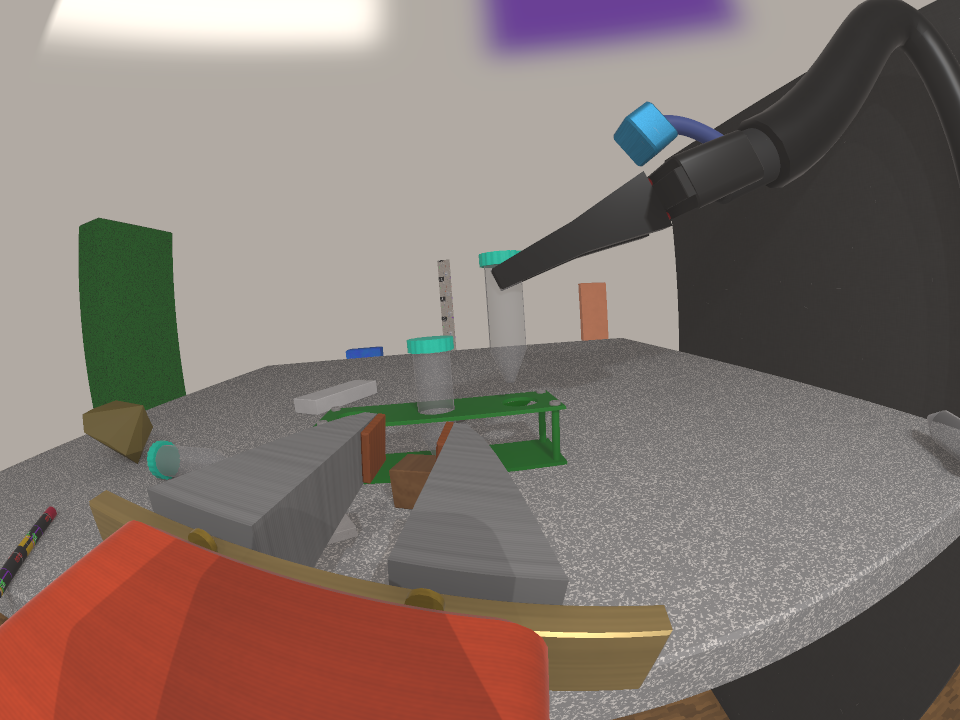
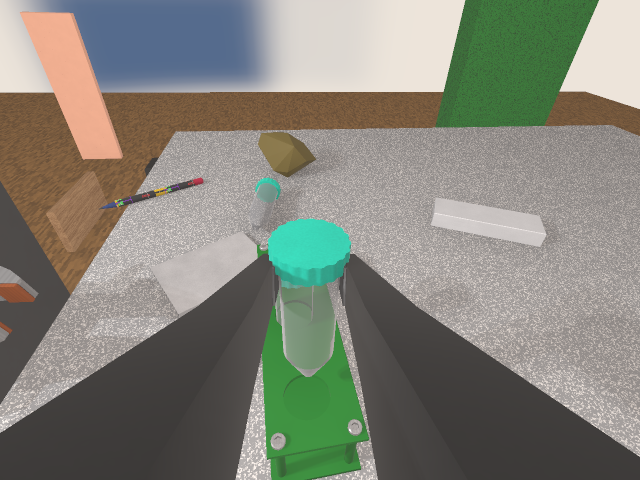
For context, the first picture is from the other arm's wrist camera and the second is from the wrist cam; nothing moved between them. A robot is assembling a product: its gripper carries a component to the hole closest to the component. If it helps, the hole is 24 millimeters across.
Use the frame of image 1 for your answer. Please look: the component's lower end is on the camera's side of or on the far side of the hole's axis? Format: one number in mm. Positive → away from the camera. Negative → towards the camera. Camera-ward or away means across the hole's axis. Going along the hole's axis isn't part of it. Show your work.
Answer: Image 1: bottom at [510, 381], hole at [519, 401]
Image 2: bottom at [308, 371], hole at [307, 395]
Let g be the gap along the axis, d the offset away from image 1's camera, and s the offset to the right in image 1
s ≈ -5.4 mm
In image 1 it looks 12.9 mm out along the axis: 0.97 g + 0.24 d = 12.9
In image 2 it looks 0.5 mm across the axis (right is positive): 1.0 d - 0.01 s = 0.5
Solving: g = 13.2 mm, d = 0.4 mm
Final answer: 0.4
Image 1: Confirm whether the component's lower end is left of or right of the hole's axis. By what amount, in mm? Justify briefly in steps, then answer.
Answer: Bottom at [510, 381], hole at [519, 401]
Gap along the axis ≈ 13.3 mm
Pushed straight in, it lands at [511, 401]
Its miss has a component of 8.3 px left
Scale that way ≈ 1.55 px/mm
Offset = 8.3 / 1.55 = 5.4 mm
Final answer: left, 5.4 mm
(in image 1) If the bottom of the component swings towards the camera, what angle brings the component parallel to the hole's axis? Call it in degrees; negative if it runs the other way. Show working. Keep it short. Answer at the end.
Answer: If it were straight, the component would be seen about 79° from end-on
It's seen about 79° from end-on
Its upper end leans 79 - 79 = 0°
Final answer: 0
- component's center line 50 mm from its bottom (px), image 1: [505, 303]
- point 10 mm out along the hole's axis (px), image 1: [518, 386]
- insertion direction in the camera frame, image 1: [0.07, 0.99, 0.14]
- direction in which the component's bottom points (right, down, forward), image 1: [0.07, 0.99, 0.14]
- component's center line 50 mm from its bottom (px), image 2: [308, 303]
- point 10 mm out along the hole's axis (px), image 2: [307, 385]
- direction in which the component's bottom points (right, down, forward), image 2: [-0.03, 0.80, 0.60]
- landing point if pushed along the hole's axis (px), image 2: [308, 385]
